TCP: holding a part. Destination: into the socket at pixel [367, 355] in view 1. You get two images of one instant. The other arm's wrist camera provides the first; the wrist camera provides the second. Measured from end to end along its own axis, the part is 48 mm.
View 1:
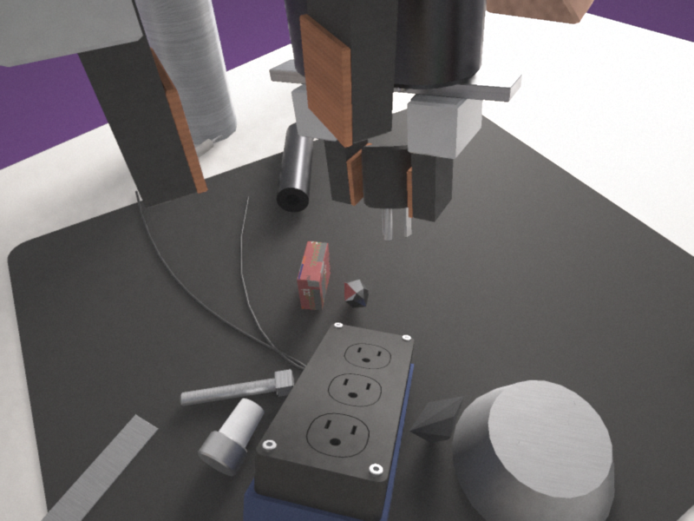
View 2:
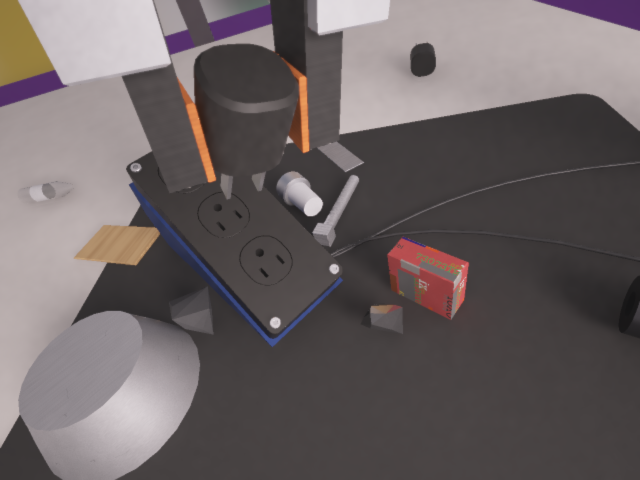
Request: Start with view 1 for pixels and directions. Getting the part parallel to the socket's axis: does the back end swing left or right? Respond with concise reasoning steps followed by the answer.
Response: Leading end at [393, 237]
30 mm back along its center line: [391, 181]
If it were straight, that would be at [400, 181]
The difference has a component of 9.0 px left
At about 1.94 px/mm, that's 9.0 / 1.94 = 4.6 mm
Its back end leans asin(4.6 / 30) = 9° that way, so its leading end points right
Final answer: right
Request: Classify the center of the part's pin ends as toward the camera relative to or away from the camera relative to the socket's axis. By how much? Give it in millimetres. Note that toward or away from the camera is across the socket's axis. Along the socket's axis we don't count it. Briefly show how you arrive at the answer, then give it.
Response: View 1: leading end at [393, 237], socket at [367, 355]
View 2: leading end at [236, 178], socket at [266, 259]
Let g be the gap along the axis, d the offset away from view 1's camera, and s the offset to the right in view 1
s ≈ 5.8 mm
In view 1 it looks 63.4 mm out along the axis: 0.88 g + 0.48 d - 0.01 s = 63.4
In view 2 it looks -14.9 mm across the axis (right is positive): 0.8 d - 0.6 s = -14.9
Solving: g = 79.9 mm, d = -14.3 mm
Final answer: toward, 14.3 mm
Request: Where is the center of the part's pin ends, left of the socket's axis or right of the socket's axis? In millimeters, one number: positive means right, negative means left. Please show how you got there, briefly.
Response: Leading end at [393, 237], socket at [367, 355]
Gap along the axis ≈ 80.1 mm
Pushed straight in, it lands at [375, 368]
Its miss has a component of 9.6 px right
Scale that way ≈ 1.66 px/mm
Offset = 9.6 / 1.66 = 5.8 mm
Final answer: 5.8
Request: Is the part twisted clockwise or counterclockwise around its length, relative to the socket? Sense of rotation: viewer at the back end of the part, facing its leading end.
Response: clockwise
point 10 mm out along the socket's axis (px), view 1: [369, 341]
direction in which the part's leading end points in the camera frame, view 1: [0.05, 0.95, 0.30]
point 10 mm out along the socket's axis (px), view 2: [266, 253]
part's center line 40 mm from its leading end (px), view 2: [246, 95]
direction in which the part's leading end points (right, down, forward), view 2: [-0.27, 0.48, 0.84]
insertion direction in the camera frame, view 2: [-0.17, 0.38, 0.91]
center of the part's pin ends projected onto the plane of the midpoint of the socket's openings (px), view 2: [241, 250]
